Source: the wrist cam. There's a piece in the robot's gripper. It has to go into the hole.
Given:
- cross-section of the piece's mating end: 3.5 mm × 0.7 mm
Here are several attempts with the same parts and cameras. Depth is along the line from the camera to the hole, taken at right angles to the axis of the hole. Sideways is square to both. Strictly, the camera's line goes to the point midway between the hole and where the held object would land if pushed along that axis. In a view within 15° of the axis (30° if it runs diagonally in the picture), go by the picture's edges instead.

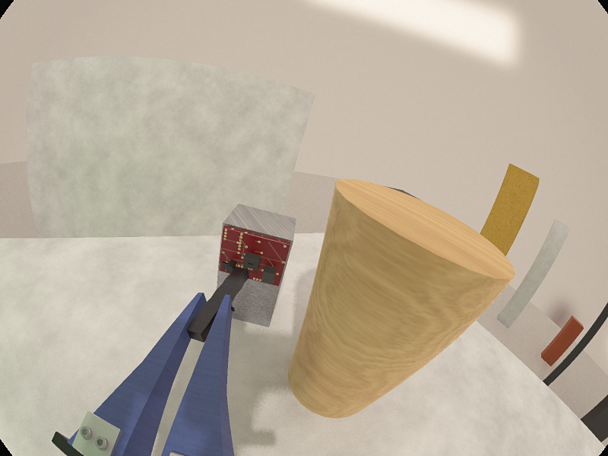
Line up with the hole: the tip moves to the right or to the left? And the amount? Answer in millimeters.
Right, 2.3 mm

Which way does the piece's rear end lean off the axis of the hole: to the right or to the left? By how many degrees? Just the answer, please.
Left, 10.1 degrees

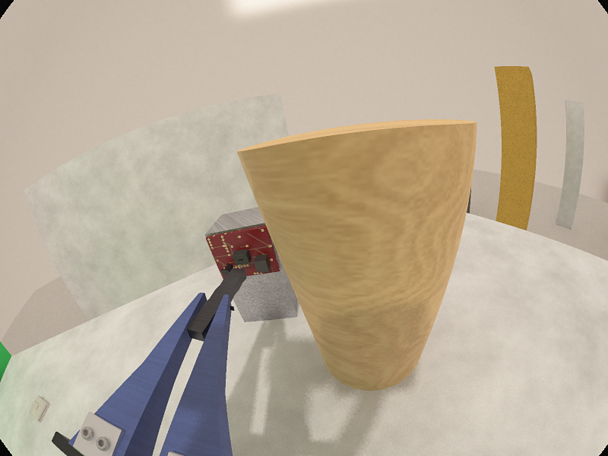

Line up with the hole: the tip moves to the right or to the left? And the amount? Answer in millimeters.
Left, 3.4 mm

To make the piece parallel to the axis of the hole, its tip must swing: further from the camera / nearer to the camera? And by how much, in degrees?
Nearer, 0.2 degrees

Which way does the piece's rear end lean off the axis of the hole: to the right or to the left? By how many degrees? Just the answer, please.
Left, 9.0 degrees

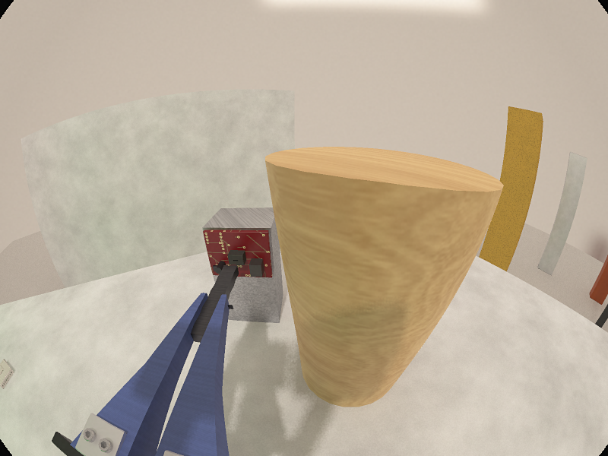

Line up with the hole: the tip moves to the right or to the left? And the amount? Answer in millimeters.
0.0 mm

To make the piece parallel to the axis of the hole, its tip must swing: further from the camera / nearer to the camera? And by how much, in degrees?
0.0 degrees

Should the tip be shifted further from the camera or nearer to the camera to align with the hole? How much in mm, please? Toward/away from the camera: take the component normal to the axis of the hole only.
0.0 mm

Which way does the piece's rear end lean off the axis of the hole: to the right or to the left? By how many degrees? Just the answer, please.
0.0 degrees

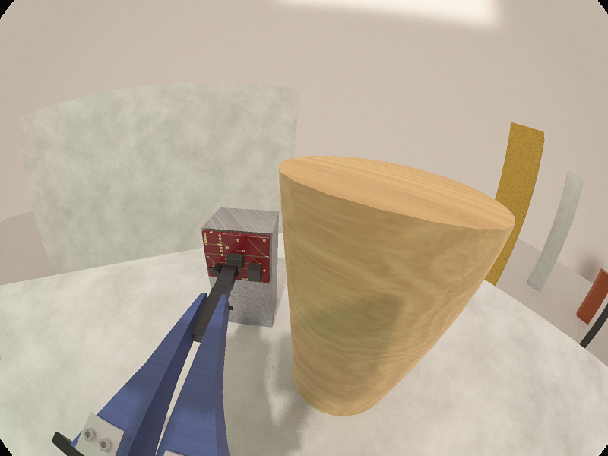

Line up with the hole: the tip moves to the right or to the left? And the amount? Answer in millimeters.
0.0 mm

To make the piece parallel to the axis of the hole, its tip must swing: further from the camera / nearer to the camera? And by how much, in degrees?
0.0 degrees

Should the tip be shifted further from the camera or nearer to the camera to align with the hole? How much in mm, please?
Further, 0.1 mm

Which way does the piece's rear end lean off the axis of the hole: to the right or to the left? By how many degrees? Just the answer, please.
Left, 0.1 degrees

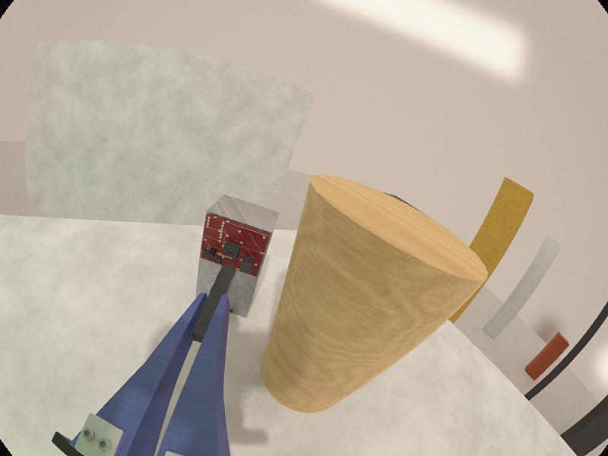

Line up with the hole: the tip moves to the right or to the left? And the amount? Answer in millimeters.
Left, 4.2 mm

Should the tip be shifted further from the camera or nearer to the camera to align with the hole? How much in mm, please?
Nearer, 1.0 mm

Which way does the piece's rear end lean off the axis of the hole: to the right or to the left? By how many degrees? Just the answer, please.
Right, 2.0 degrees

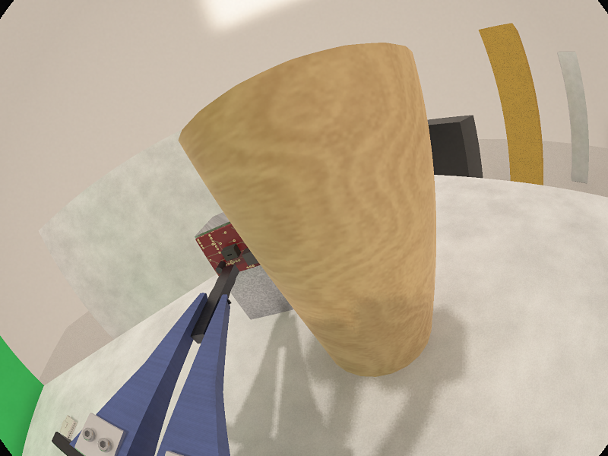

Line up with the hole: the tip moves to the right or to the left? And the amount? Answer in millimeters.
Left, 5.4 mm

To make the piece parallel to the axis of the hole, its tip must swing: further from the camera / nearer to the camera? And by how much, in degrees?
0.0 degrees

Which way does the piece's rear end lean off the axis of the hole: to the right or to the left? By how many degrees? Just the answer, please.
0.0 degrees

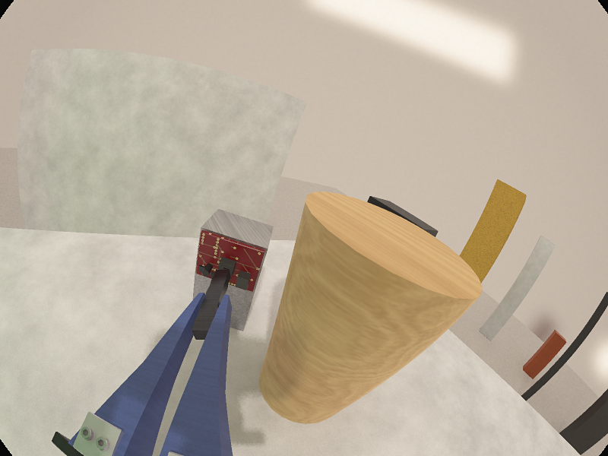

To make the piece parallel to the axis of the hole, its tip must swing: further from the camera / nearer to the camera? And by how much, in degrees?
Nearer, 7.1 degrees

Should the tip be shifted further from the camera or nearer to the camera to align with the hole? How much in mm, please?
Further, 2.1 mm

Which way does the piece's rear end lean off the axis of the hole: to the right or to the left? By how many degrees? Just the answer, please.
Right, 2.8 degrees
